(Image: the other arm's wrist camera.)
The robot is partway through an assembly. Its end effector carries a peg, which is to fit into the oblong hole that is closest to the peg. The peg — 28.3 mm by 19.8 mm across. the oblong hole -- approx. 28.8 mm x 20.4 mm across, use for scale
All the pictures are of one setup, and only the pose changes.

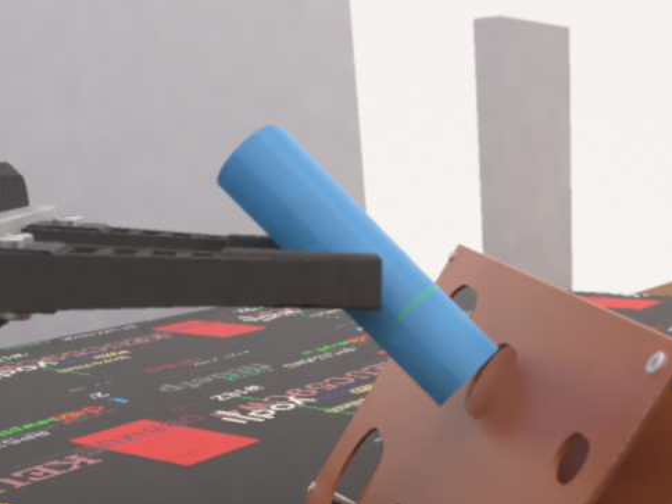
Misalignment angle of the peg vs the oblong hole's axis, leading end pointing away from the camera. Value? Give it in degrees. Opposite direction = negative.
-15.6
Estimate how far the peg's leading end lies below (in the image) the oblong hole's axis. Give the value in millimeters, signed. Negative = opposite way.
2
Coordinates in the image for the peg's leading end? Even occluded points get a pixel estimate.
(469, 377)
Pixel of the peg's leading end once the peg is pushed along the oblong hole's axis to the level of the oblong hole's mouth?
(486, 386)

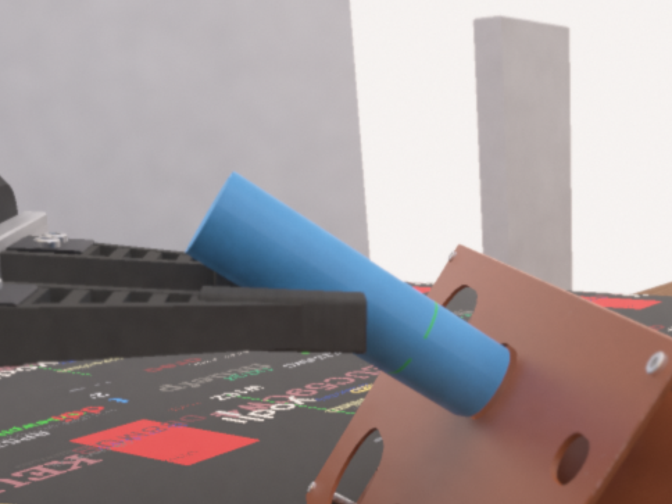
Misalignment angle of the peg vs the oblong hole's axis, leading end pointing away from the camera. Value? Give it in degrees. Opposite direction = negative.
2.2
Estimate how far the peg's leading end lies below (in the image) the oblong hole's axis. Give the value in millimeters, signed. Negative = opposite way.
2
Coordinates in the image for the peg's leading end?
(479, 382)
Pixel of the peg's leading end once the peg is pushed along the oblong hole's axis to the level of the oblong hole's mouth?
(487, 386)

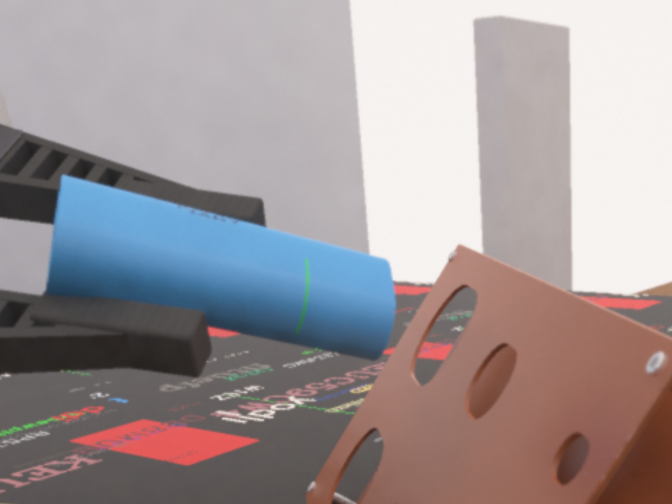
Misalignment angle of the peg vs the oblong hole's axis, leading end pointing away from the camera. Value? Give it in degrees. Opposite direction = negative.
9.5
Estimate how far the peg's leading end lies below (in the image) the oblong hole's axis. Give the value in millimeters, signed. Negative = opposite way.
-1
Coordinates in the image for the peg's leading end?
(378, 309)
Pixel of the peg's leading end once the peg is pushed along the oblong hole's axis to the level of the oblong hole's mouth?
(482, 372)

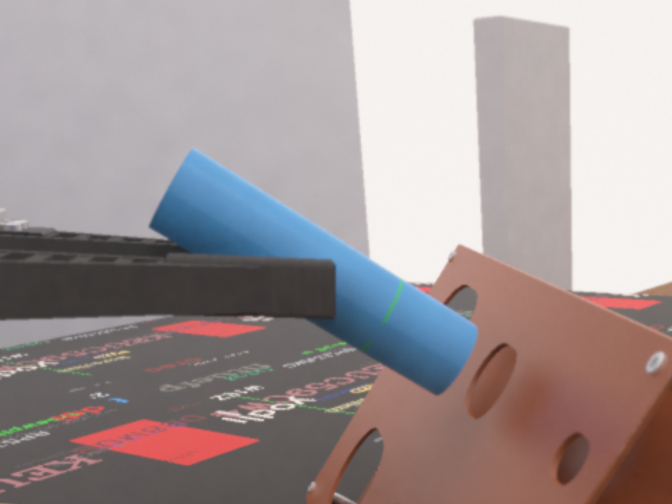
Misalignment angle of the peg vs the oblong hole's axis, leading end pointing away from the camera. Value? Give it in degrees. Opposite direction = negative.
0.0
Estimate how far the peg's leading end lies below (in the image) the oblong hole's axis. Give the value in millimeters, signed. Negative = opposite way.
0
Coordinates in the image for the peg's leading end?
(451, 357)
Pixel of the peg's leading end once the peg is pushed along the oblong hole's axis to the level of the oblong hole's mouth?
(489, 380)

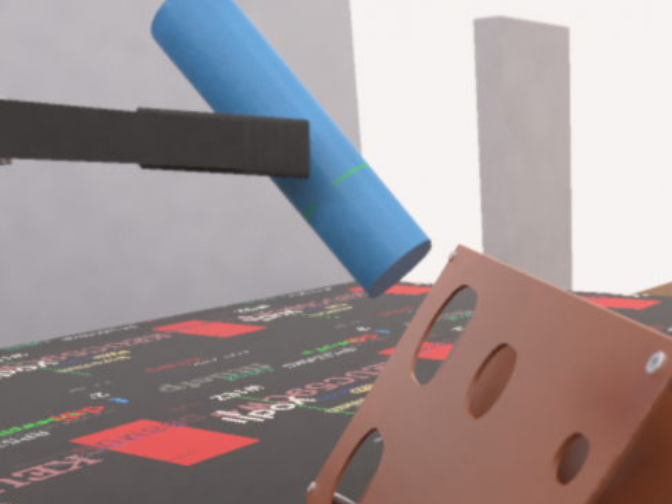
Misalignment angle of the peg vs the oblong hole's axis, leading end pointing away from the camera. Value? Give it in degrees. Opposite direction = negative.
-17.9
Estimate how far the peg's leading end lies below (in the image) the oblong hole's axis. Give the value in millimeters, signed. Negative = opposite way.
-12
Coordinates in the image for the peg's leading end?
(400, 269)
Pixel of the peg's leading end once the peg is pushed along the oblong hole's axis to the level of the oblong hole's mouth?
(514, 341)
